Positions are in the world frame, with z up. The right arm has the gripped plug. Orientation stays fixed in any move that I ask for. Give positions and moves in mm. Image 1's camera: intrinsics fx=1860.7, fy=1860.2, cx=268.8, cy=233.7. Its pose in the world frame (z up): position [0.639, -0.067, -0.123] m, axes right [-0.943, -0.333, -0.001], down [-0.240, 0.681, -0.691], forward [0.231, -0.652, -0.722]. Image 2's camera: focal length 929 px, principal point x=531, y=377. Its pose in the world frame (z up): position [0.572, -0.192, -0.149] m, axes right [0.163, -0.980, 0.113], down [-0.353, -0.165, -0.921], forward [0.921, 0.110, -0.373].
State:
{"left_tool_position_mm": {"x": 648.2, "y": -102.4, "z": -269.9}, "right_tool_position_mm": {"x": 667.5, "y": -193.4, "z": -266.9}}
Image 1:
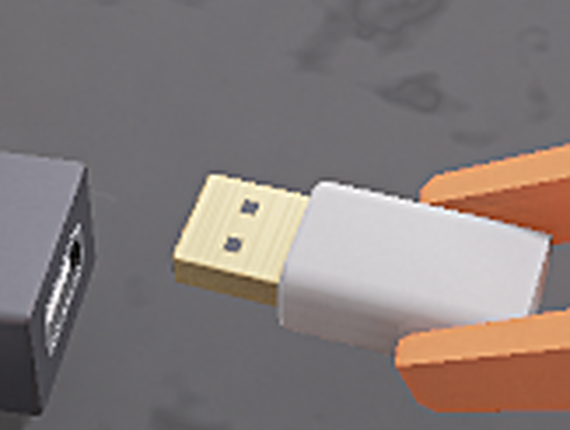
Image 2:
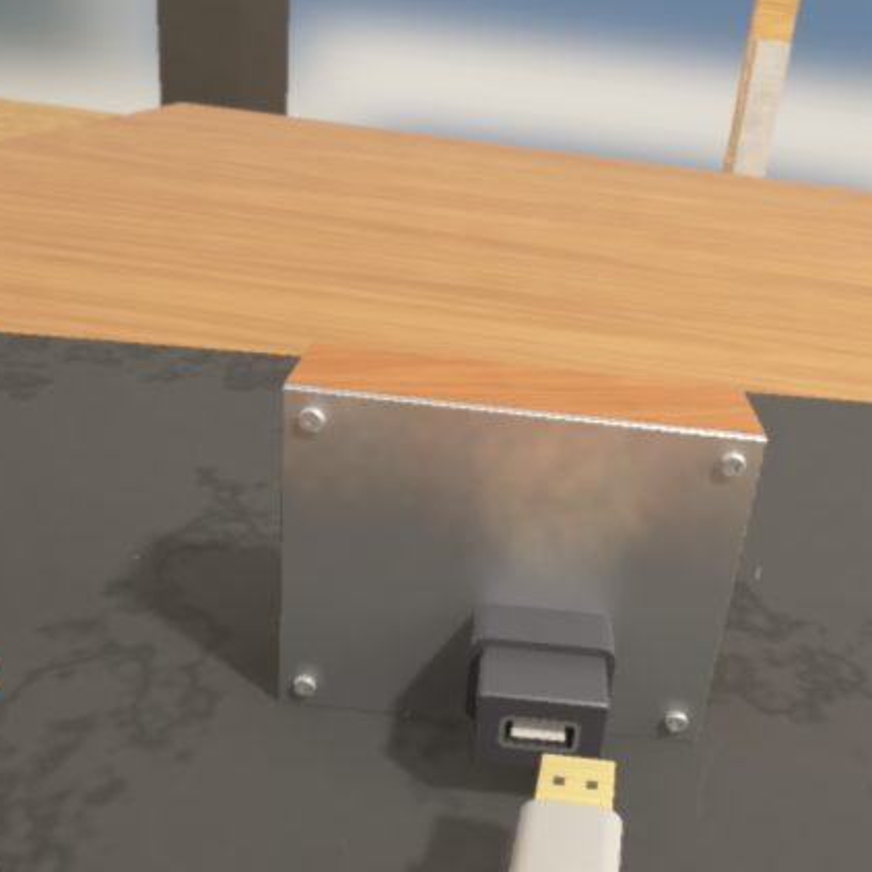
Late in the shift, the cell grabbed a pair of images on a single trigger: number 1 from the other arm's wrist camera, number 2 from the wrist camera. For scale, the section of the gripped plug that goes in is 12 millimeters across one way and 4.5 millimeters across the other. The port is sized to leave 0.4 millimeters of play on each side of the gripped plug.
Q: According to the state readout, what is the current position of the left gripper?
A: {"x": 648.2, "y": -102.4, "z": -269.9}
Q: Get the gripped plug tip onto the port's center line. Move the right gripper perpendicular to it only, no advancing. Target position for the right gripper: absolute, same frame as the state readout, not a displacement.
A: {"x": 666.6, "y": -187.5, "z": -272.8}
